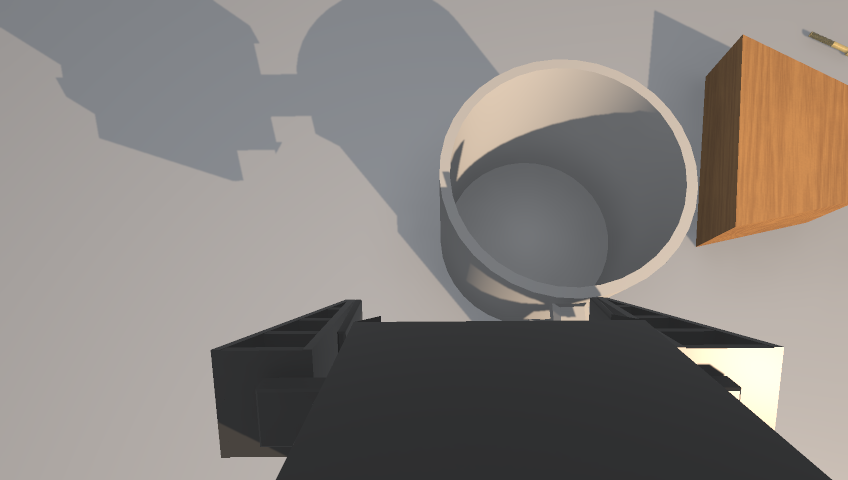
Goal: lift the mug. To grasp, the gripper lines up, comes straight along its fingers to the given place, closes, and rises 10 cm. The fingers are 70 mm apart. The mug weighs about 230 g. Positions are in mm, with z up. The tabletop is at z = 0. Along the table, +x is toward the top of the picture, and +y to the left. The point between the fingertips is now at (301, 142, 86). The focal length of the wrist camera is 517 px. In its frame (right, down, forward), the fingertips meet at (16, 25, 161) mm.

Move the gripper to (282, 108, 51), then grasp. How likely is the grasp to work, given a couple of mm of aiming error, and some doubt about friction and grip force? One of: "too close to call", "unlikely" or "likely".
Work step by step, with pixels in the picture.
Open fingertips: (467, 382) and (661, 381)
Their height above the table: 51 mm
Way in: clear.
The fingers overlap it by 20 mm from their tips.
Width at the pads: 11 mm
Once gripped, the pads press on it head-on.
Weight: about 230 g
Center of mass: (540, 230)
The pads can hold that.
Answer: likely
